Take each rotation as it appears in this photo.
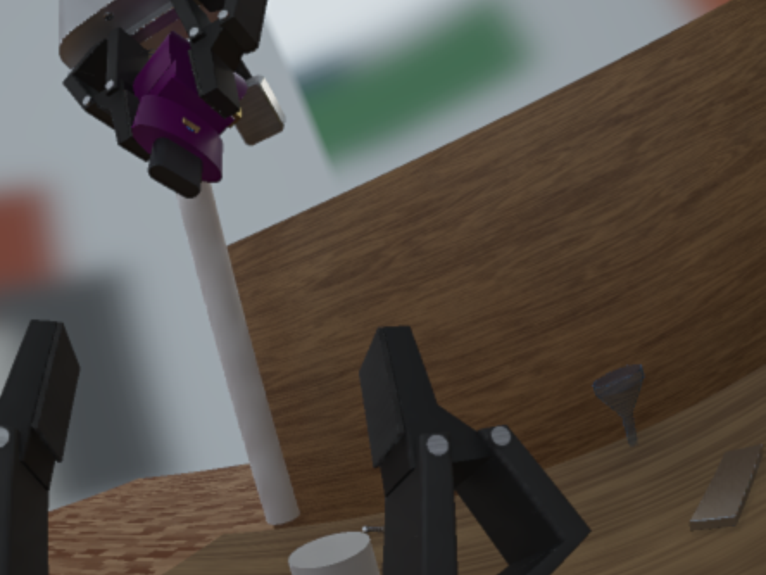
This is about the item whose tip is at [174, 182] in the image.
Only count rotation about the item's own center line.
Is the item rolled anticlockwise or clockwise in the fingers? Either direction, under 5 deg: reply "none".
anticlockwise
